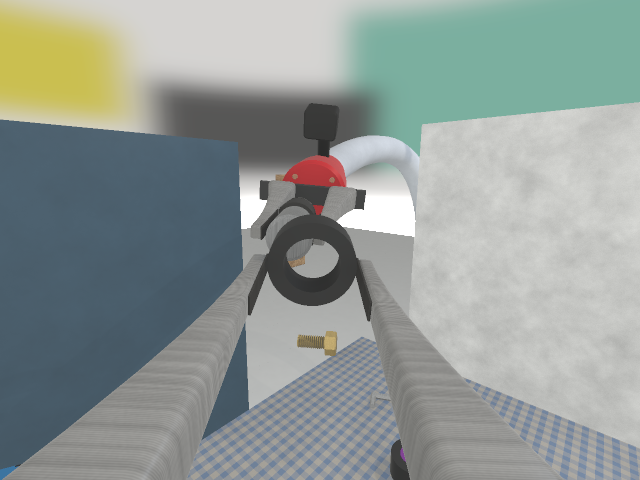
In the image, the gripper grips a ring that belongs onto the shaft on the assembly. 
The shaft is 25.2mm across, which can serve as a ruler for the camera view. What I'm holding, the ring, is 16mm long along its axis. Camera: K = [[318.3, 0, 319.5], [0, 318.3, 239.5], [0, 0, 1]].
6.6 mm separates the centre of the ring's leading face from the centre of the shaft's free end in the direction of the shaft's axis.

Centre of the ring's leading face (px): (312, 253)
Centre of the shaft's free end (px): (288, 238)
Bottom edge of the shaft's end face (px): (289, 258)
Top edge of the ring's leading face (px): (312, 214)
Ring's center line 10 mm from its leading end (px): (312, 261)
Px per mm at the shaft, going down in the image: 1.9
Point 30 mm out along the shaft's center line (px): (284, 251)
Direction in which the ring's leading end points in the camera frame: [0.00, -0.31, 0.95]
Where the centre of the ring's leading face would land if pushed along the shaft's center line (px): (312, 251)
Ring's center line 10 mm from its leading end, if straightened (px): (312, 258)
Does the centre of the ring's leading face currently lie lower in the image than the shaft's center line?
Yes
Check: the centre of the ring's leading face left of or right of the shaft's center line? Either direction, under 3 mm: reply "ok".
Right
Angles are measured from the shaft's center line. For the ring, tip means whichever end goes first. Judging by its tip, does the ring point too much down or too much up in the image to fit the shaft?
up
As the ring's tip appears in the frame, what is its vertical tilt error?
Tip tilted up
